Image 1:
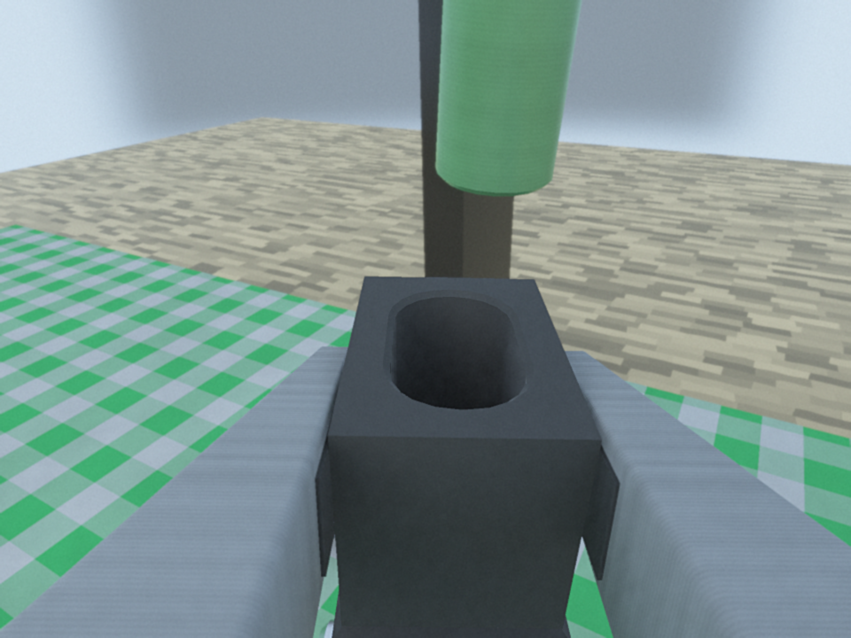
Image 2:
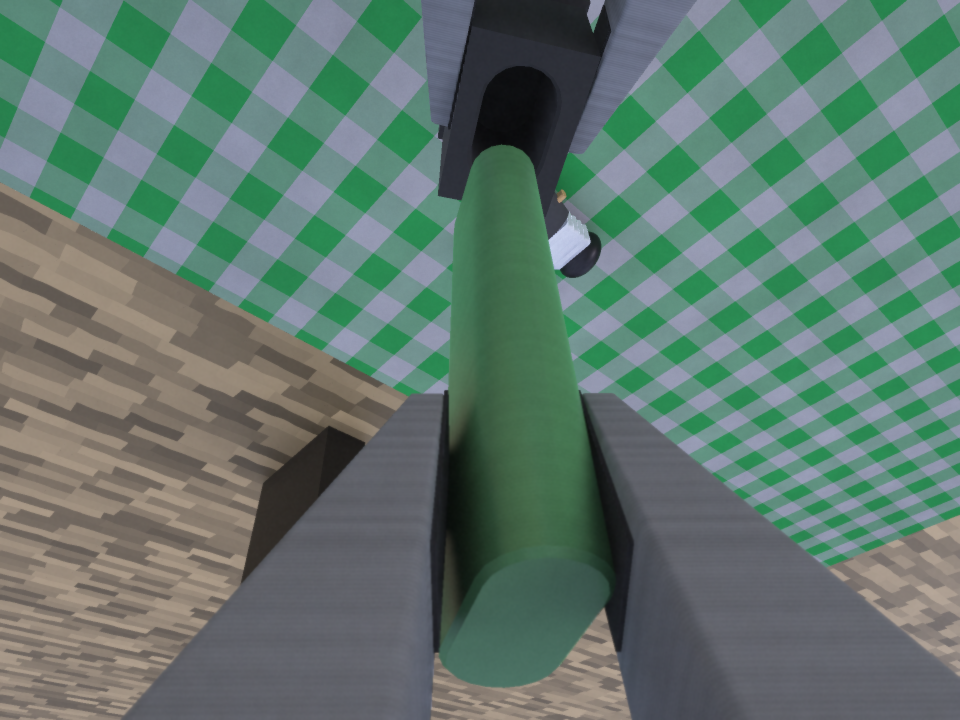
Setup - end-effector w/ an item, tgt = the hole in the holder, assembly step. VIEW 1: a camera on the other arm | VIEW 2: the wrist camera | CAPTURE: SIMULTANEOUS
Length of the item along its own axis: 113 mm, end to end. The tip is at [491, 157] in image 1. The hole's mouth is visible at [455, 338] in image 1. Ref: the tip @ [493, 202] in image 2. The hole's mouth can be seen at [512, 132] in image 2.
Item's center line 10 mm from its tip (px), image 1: [499, 86]
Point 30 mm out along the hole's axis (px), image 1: [465, 145]
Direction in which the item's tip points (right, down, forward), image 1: [-0.03, 0.82, 0.57]
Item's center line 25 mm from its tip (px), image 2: [496, 252]
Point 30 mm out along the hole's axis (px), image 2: [517, 190]
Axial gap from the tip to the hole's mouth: 27.0 mm
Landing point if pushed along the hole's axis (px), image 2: [491, 150]
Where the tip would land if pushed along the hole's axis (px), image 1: [479, 320]
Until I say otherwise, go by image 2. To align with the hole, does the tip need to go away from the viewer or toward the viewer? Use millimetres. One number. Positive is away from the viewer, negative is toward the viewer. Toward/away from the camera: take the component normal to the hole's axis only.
-5.0
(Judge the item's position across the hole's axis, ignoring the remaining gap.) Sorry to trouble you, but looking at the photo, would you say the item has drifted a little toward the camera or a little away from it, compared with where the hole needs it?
away
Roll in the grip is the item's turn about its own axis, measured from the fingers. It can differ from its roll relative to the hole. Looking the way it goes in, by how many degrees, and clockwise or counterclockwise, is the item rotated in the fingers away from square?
It's rotated 15.9° clockwise away from square.
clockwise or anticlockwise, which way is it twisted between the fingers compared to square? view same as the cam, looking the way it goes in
clockwise
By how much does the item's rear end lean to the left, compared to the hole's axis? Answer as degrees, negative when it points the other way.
-1.3
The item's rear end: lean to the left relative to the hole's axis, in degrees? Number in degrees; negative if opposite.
-1.3
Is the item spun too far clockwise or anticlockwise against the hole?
clockwise
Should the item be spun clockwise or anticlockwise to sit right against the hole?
anticlockwise
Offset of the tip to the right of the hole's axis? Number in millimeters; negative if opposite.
-6.1
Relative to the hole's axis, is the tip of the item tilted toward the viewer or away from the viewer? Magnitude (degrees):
Away, 6.7°
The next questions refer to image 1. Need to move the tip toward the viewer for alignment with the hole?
Yes
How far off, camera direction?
7.0 mm too far from the camera.
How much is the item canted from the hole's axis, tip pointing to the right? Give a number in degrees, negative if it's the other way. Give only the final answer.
-1.4
